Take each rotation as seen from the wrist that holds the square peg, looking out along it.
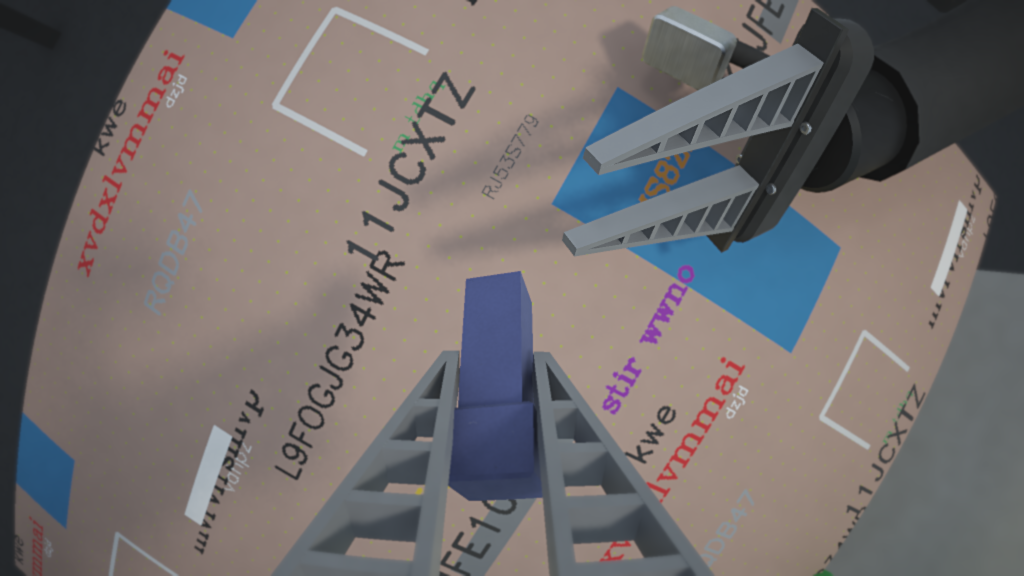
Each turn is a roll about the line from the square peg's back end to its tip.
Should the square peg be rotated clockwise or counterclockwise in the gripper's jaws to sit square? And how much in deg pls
15° clockwise
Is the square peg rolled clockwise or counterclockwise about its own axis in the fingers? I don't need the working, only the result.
Counterclockwise
